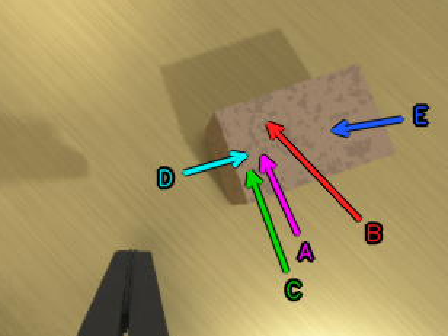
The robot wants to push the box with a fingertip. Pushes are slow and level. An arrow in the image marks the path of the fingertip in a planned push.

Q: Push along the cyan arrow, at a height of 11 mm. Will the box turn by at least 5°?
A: No
